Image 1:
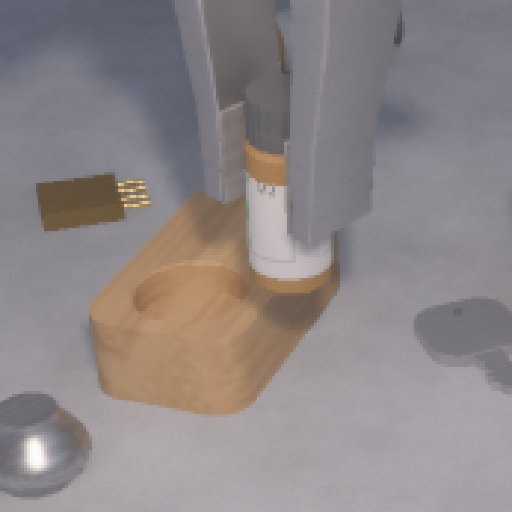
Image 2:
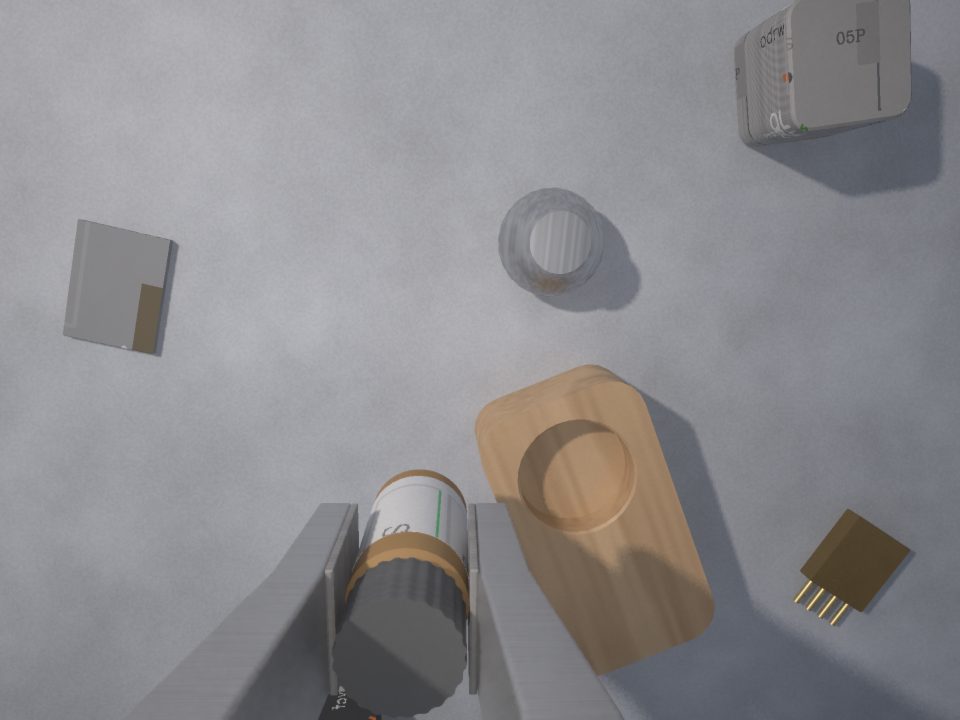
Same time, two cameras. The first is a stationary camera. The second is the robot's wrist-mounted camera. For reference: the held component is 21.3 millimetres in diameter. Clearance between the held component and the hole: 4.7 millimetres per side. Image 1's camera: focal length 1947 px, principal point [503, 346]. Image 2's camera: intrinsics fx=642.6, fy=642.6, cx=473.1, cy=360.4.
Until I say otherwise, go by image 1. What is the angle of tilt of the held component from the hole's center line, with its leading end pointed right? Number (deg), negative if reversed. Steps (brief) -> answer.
Leading end at [291, 277]
50 mm back along its center line: [286, 100]
If it were straight, that would be at [277, 98]
The difference has a component of 8.7 px right
At about 4.19 px/mm, that's 8.7 / 4.19 = 2.1 mm
Its tail end leans asin(2.1 / 50) = 2° that way, so its leading end points left
Answer: -2

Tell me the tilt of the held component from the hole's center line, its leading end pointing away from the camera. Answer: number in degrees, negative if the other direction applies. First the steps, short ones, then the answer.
If it were straight, the held component would be seen about 59° from end-on
It's seen about 58° from end-on
Its tail end leans 59 - 58 = 1° toward the camera, so its leading end points away from the camera
Answer: 1

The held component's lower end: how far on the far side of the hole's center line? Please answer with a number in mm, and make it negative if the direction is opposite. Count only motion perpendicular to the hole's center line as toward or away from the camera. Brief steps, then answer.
Image 1: leading end at [291, 277], hole at [190, 291]
Image 2: leading end at [420, 510], hole at [577, 478]
Let g be the gap along the axis, d the offset away from image 1's camera, and s the offset to the right in image 1
s ≈ 26.4 mm
In image 1 it looks 0.8 mm out along the axis: 0.86 g + 0.51 d - 0.01 s = 0.8
In image 2 it looks -12.2 mm out along the axis: 0.41 g + 0.87 d + 0.26 s = -12.2
Solving: g = 19.8 mm, d = -31.2 mm
Answer: -31.2

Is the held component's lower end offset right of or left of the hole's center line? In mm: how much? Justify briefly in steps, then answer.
Leading end at [291, 277], hole at [190, 291]
Gap along the axis ≈ 20.2 mm
Pushed straight in, it lands at [296, 344]
Its miss has a component of 100.4 px right
Scale that way ≈ 3.8 px/mm
Offset = 100.4 / 3.8 = 26.4 mm
Answer: Right, 26.4 mm
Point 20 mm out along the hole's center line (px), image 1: [183, 226]
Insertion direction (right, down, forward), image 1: [0.01, 0.84, 0.54]
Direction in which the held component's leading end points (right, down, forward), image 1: [-0.04, 0.83, 0.56]
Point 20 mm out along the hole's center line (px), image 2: [597, 508]
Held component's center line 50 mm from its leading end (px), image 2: [400, 649]
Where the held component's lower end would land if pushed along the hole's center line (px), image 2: [421, 478]

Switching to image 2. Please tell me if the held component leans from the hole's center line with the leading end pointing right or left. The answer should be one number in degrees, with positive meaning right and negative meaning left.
3

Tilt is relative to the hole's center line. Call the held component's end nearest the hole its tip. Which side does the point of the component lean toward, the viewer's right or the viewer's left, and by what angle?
The viewer's right, 3°

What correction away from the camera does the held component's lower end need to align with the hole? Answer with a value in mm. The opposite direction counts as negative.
12.2

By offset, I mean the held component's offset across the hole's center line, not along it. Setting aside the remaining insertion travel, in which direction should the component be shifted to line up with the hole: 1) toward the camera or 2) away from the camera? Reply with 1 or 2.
2
